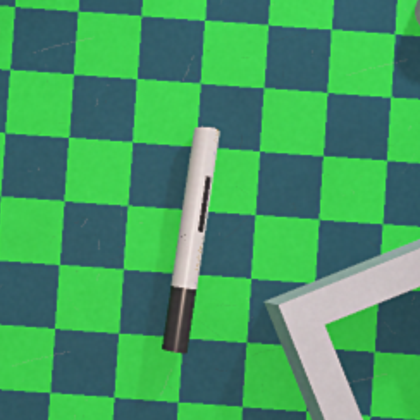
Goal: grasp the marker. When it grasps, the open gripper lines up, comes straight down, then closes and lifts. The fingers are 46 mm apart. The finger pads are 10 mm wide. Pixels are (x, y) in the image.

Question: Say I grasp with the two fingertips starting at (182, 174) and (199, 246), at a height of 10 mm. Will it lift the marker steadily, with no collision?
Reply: No
